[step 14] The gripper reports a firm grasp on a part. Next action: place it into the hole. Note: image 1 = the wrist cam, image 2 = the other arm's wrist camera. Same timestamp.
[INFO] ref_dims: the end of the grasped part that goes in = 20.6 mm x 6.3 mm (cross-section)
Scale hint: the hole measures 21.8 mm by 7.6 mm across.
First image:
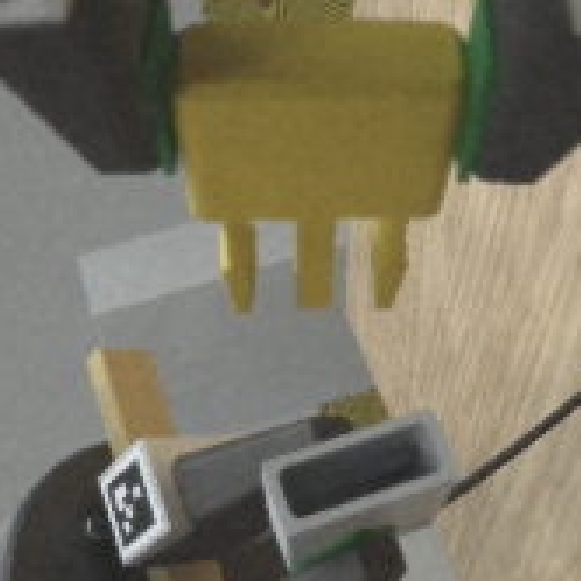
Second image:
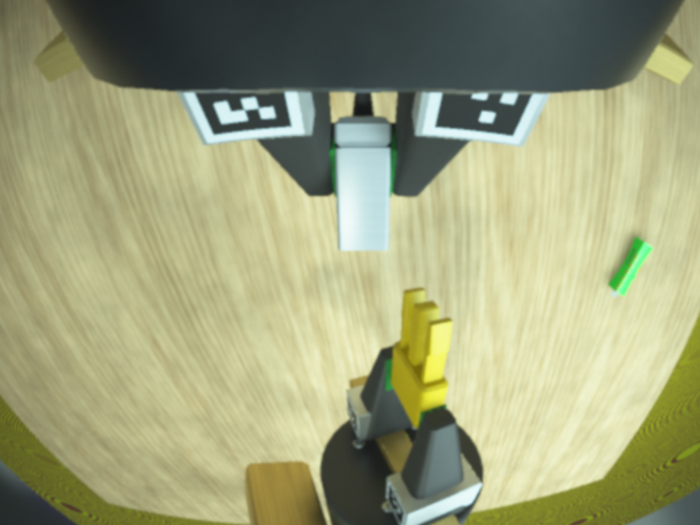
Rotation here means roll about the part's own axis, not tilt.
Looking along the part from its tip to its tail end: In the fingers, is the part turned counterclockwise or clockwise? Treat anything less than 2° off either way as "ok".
clockwise
